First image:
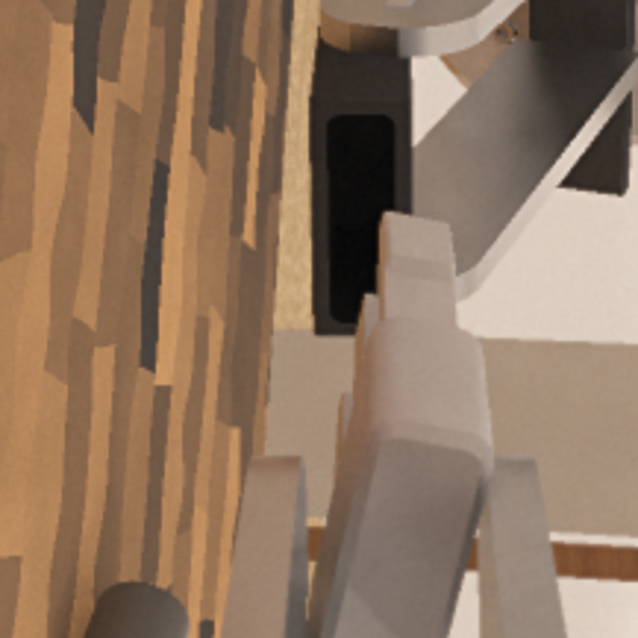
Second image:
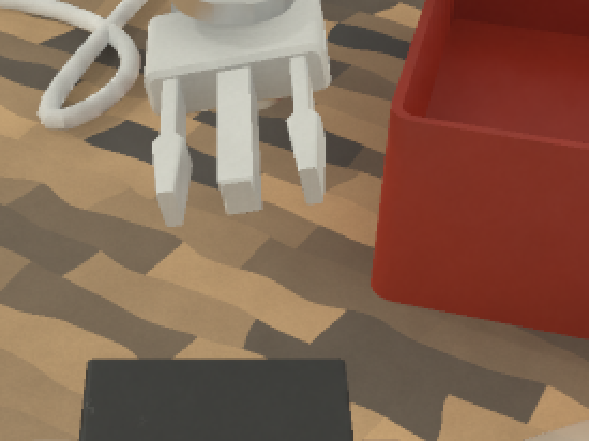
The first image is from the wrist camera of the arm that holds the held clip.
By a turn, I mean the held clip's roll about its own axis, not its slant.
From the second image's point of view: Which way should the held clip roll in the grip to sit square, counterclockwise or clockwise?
Clockwise
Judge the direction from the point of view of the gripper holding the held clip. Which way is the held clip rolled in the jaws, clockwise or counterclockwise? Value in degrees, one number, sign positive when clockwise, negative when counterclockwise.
12.4
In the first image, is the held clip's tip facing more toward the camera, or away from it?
Away
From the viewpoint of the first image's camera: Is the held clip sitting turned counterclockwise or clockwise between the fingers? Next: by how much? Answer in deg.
Clockwise, 12.4 deg
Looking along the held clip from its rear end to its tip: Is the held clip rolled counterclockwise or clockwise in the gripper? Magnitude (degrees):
Clockwise, 12.4 deg
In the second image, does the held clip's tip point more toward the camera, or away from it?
Toward
